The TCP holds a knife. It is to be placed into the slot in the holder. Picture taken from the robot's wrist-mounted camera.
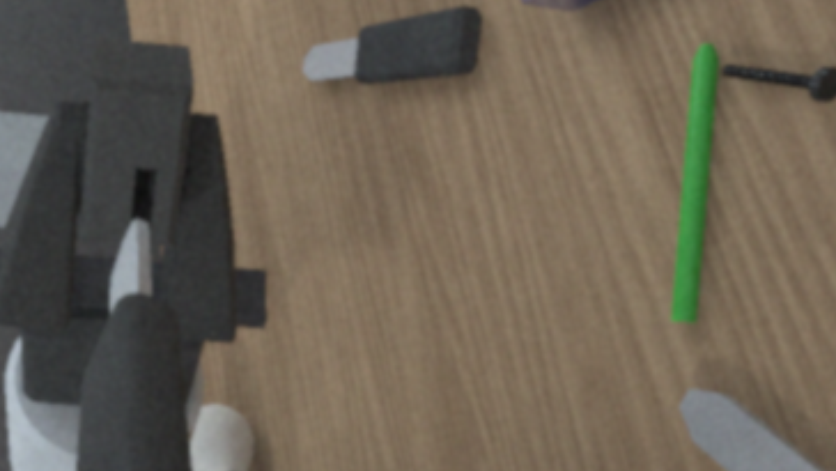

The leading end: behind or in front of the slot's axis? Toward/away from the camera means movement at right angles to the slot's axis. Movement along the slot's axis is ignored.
in front
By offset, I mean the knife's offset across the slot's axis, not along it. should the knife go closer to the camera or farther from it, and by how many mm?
farther from the camera, 4.6 mm
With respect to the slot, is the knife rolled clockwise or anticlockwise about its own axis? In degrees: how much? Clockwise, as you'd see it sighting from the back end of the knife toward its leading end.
clockwise, 16.9°
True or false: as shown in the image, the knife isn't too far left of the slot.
False
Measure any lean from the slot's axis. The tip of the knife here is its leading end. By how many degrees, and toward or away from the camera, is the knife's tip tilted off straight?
5.2 degrees, away from the camera.
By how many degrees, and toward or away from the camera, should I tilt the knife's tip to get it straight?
5.2 degrees, toward the camera.
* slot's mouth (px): (143, 201)
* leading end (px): (129, 235)
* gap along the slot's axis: 25.0 mm
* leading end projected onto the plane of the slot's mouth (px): (130, 181)
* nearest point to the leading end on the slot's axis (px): (143, 255)
